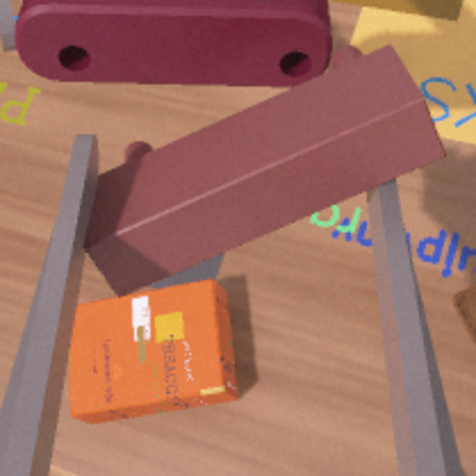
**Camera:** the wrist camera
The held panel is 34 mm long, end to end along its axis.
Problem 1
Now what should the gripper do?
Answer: Swing the held panel's tail end 6° left and 14° away from the camera, pivoting on its leading end. Turn it 25° clockwise, as seen from its tail end. Move the held panel 11.7 mm left and 1.4 mm toward the camera. Then push it straight in.
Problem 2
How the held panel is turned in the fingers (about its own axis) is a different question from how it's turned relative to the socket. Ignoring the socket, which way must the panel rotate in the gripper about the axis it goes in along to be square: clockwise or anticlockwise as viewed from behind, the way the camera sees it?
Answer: clockwise
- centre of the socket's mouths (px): (185, 61)
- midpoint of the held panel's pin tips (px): (241, 106)
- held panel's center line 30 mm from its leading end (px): (262, 189)
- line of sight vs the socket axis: 38°
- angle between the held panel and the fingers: 16°
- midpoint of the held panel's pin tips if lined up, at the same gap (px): (181, 98)
